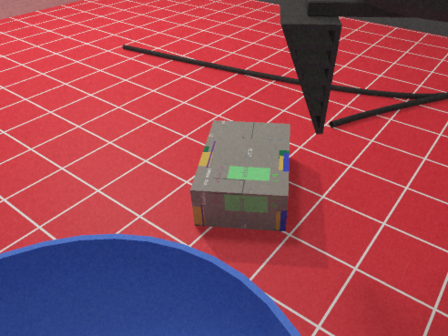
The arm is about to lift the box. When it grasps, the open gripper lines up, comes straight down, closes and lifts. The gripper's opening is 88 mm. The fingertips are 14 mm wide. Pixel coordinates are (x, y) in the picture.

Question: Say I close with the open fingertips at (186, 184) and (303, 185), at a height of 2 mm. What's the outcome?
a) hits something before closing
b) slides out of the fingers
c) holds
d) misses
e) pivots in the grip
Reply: c
